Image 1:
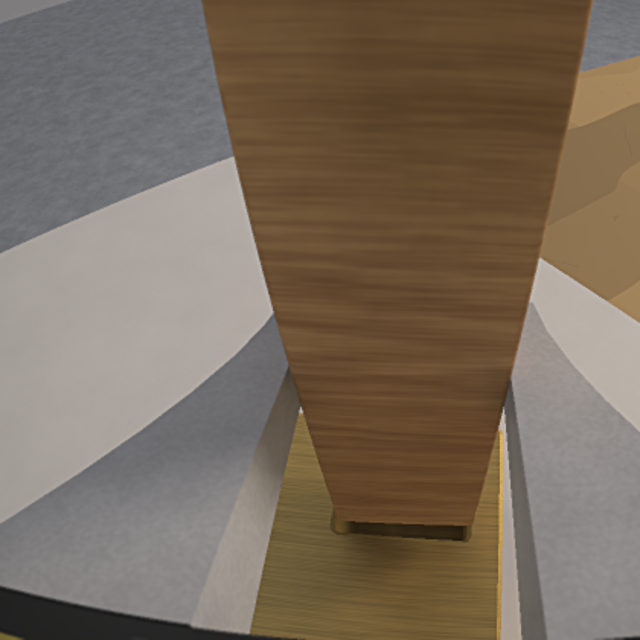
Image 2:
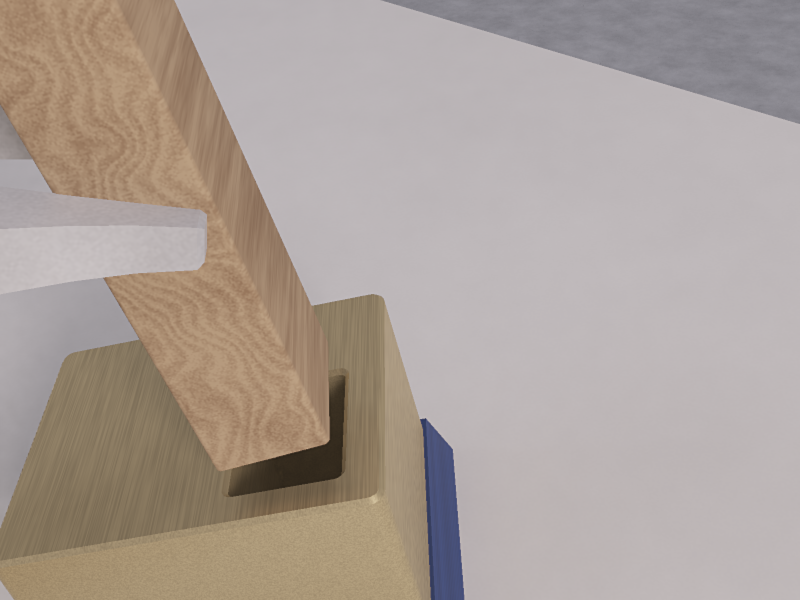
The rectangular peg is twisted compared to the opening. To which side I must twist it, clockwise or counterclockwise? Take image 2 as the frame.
Clockwise

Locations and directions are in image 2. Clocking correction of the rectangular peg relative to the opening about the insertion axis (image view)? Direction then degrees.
CW 2.4 deg

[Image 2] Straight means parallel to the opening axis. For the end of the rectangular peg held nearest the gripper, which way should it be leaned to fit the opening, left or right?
right

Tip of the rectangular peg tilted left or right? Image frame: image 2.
Right

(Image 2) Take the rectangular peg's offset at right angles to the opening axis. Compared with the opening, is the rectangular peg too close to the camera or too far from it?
Too close

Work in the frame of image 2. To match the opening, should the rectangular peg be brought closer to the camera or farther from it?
Farther

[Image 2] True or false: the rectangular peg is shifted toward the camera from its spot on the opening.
True
